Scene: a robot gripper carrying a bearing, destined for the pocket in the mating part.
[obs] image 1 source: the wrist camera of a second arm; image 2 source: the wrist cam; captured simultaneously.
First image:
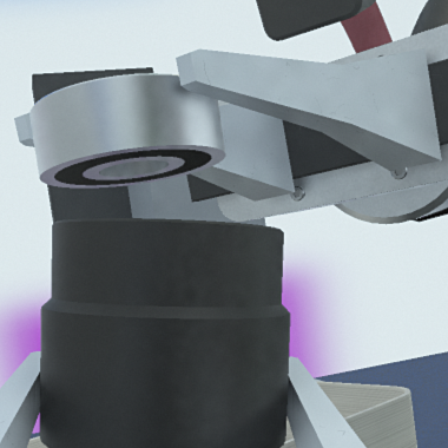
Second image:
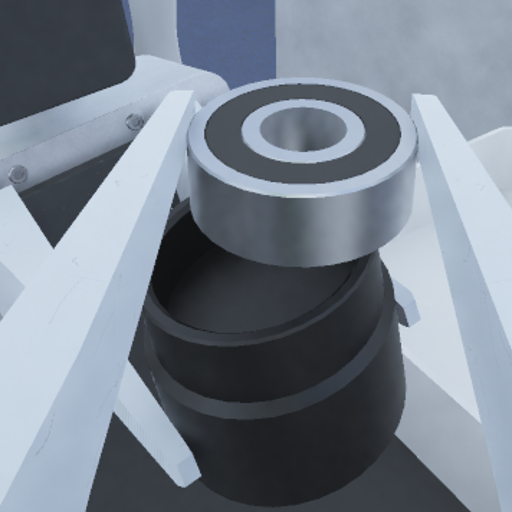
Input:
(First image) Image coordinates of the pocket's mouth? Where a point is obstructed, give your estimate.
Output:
(169, 227)
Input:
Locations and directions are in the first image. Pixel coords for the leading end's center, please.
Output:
(134, 168)
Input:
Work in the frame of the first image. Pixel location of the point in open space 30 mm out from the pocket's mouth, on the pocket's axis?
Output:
(174, 36)
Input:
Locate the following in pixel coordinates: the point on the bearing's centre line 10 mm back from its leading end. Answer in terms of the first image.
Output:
(125, 109)
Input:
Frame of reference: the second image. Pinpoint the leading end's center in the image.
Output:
(302, 193)
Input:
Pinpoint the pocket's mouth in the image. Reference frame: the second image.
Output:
(254, 244)
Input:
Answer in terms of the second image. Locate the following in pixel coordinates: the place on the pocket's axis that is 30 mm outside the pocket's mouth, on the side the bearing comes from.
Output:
(214, 75)
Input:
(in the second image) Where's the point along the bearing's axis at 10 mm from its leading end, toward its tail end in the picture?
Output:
(303, 132)
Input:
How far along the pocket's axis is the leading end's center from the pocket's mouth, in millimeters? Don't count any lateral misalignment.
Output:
10.1 mm
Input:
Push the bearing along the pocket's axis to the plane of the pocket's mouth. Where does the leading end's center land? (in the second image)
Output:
(312, 246)
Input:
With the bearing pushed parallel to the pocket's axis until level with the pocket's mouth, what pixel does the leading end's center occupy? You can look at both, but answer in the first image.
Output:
(132, 228)
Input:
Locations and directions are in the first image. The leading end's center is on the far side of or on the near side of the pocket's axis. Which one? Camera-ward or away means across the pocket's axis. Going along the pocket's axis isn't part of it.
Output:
far side
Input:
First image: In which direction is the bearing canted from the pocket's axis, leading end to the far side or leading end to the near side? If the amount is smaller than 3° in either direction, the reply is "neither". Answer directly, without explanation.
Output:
neither
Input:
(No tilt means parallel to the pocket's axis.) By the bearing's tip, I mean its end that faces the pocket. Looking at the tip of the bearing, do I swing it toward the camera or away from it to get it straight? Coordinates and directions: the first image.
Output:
Away
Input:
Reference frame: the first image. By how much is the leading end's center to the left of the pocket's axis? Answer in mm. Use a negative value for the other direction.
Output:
6.1
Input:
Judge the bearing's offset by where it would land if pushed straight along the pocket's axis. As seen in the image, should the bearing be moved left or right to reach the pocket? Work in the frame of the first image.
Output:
Right
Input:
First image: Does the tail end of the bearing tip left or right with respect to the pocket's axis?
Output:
left
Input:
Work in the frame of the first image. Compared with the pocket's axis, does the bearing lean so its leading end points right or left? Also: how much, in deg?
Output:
right, 10°
